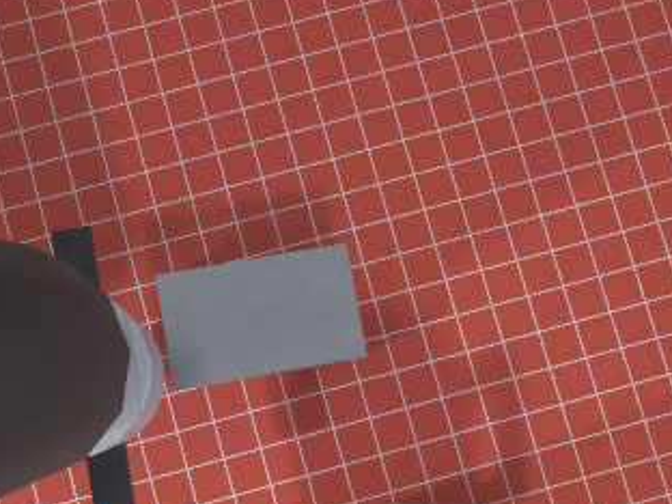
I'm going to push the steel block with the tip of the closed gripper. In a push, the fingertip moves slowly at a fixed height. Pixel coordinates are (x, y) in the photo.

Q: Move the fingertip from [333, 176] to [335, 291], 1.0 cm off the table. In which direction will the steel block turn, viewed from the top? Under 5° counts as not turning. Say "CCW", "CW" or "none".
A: CW
